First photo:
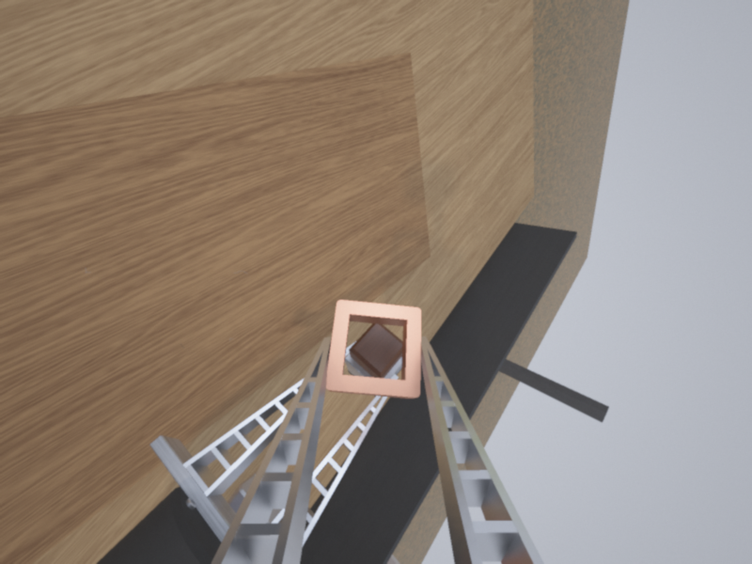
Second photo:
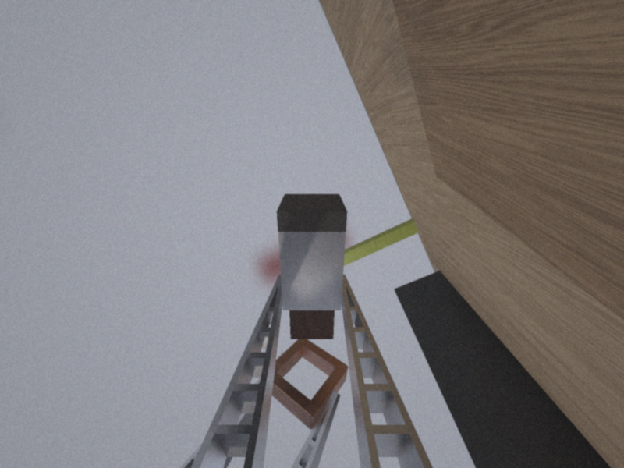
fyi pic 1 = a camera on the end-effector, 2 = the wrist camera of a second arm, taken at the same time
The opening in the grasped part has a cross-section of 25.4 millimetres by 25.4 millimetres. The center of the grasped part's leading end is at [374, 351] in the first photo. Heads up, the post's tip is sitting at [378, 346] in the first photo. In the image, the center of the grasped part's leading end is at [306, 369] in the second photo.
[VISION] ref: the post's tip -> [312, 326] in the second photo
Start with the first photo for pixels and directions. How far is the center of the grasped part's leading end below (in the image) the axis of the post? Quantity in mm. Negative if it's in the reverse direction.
8
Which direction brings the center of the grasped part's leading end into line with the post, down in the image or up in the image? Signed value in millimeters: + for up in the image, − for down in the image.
8
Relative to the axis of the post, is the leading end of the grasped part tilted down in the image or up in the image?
Up
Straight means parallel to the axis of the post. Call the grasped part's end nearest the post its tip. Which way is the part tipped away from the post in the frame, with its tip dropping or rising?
rising
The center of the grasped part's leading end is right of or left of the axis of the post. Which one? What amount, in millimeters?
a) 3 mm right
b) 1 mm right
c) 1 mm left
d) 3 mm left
d
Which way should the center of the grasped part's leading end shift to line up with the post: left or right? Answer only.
Right
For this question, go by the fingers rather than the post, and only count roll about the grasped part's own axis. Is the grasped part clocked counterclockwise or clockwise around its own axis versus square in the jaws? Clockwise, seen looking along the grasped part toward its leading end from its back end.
Clockwise
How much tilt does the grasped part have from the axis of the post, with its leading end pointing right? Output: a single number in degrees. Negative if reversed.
-3
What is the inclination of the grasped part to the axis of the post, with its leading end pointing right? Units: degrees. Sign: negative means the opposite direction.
-3
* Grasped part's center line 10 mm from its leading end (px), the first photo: [376, 346]
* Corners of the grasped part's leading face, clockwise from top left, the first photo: [338, 307], [416, 315], [414, 399], [326, 391]
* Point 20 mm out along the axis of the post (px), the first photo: [380, 336]
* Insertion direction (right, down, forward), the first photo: [-0.02, 0.44, 0.90]
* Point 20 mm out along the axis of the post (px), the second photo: [312, 351]
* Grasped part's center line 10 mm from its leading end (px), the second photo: [305, 381]
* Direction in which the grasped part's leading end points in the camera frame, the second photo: [0.07, -0.92, -0.39]
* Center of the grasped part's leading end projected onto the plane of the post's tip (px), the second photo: [306, 336]
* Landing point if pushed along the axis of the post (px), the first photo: [373, 362]
